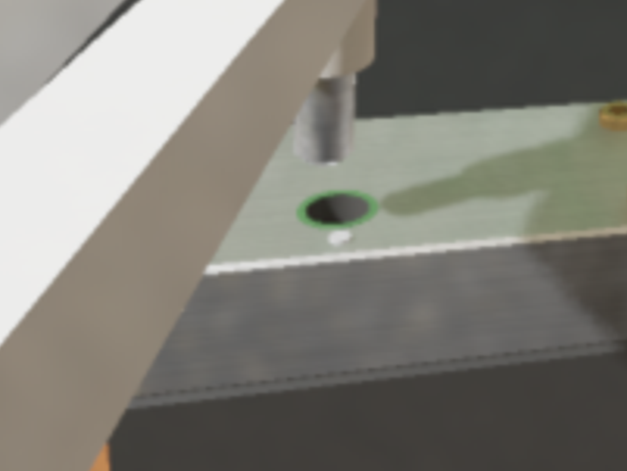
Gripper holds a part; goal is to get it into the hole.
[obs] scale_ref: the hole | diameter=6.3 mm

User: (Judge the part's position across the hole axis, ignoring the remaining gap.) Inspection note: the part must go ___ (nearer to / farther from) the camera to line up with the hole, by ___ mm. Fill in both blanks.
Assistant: Farther from, 3.3 mm

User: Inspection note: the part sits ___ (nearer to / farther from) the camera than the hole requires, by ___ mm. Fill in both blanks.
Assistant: Nearer to, 3.3 mm

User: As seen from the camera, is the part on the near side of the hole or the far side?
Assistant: near

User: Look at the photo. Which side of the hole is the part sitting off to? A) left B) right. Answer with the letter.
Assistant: A
